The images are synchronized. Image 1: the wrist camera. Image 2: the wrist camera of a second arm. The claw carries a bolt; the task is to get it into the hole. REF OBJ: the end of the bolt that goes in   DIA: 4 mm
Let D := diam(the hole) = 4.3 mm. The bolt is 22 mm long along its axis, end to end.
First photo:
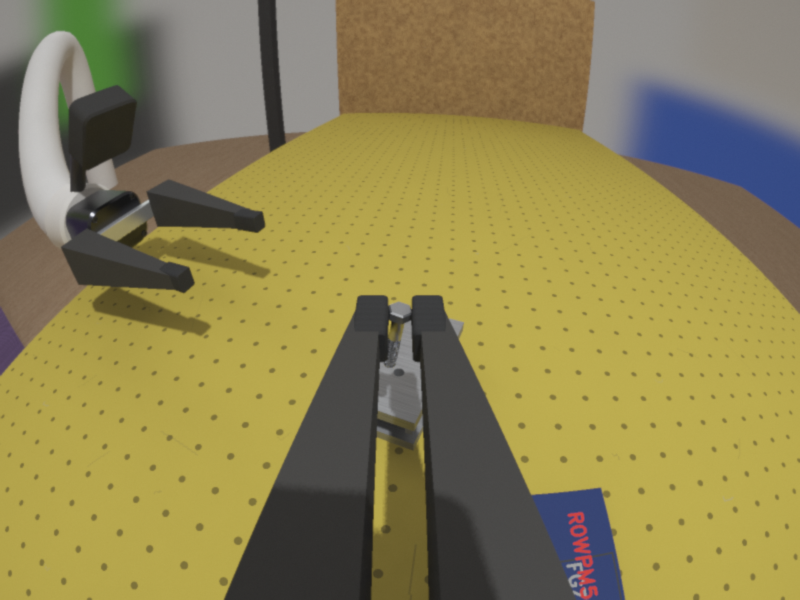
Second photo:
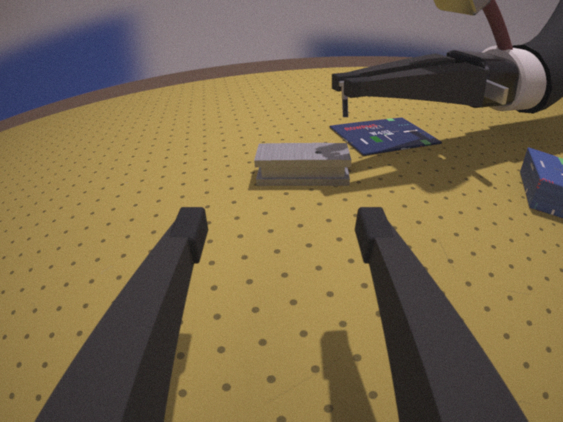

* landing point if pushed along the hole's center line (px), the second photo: (343, 149)
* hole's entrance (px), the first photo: (398, 372)
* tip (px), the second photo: (345, 116)

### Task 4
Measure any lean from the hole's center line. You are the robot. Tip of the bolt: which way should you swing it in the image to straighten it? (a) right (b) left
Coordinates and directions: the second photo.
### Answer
b

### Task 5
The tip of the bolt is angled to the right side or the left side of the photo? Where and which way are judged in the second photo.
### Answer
It is angled to the right side.
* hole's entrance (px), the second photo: (318, 152)
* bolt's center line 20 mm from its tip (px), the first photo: (399, 314)
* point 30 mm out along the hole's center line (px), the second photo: (318, 107)
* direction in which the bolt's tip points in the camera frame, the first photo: [-0.16, 0.79, 0.59]
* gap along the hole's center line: 22.6 mm
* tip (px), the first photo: (389, 363)

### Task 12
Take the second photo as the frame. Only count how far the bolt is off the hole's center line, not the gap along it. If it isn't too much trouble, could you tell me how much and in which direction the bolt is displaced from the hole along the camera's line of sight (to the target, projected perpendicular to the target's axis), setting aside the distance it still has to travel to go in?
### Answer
5.9 mm away from the camera
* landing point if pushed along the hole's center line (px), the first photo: (390, 407)

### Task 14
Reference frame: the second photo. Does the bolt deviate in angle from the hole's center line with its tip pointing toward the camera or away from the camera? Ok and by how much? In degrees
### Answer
toward, 8°

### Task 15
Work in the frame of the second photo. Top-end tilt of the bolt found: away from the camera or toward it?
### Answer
The top end is tilted 8° away from the camera.

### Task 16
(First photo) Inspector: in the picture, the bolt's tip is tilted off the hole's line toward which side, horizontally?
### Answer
Left

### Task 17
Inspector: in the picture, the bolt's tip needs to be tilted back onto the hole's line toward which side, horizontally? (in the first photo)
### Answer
Right
